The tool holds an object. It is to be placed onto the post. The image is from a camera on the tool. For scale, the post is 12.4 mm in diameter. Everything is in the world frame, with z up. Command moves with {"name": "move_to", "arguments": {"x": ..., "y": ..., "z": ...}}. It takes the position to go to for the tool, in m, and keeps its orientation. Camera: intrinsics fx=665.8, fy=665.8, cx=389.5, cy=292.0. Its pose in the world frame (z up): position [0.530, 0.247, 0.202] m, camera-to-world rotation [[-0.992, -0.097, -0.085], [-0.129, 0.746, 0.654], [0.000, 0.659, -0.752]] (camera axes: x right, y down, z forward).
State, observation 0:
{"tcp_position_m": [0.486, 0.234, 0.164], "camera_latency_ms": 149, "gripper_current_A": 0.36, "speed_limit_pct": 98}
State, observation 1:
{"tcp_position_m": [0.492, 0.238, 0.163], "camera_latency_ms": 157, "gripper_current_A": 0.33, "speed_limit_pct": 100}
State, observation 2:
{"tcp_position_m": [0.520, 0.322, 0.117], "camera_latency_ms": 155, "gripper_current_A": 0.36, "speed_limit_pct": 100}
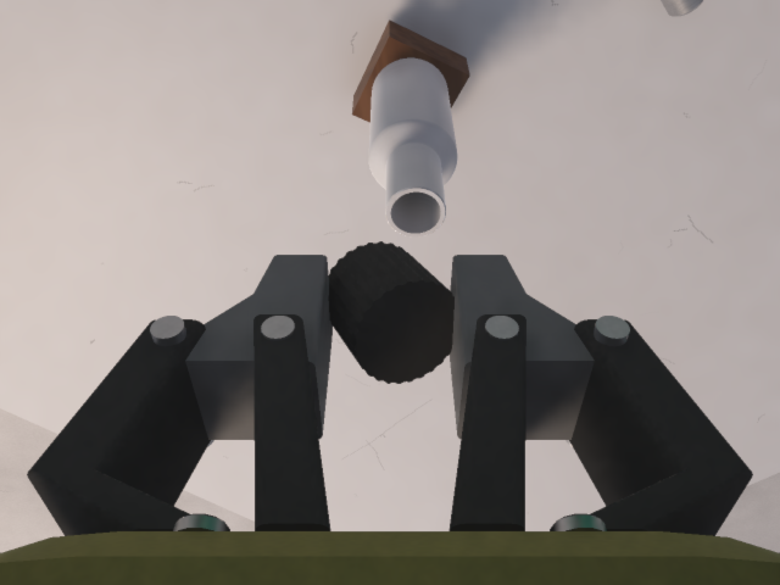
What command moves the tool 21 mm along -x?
{"name": "move_to", "arguments": {"x": 0.499, "y": 0.322, "z": 0.117}}
